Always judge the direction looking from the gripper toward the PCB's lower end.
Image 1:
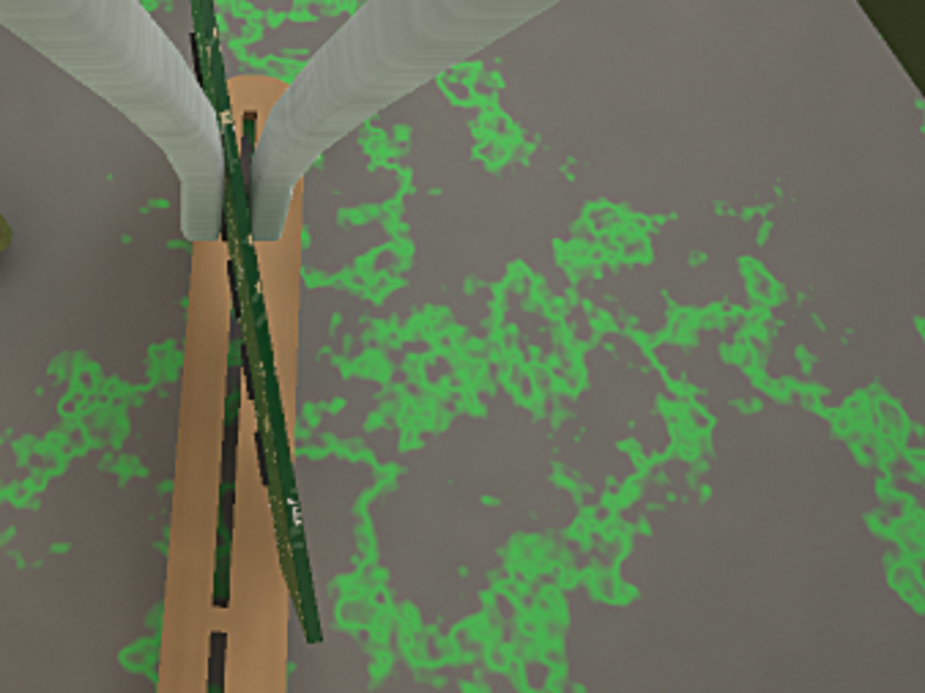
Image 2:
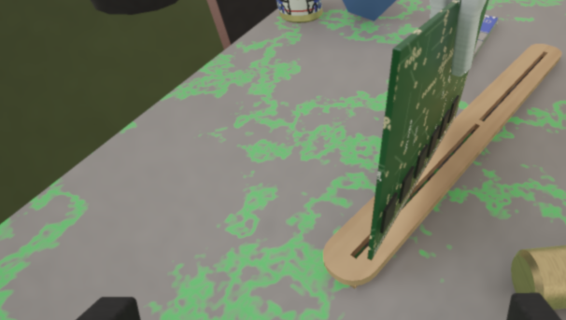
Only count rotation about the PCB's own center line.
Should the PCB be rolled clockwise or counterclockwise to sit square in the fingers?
Clockwise
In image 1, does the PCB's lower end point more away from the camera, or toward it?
Away
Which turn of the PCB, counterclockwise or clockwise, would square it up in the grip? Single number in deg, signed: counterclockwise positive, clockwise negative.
-8
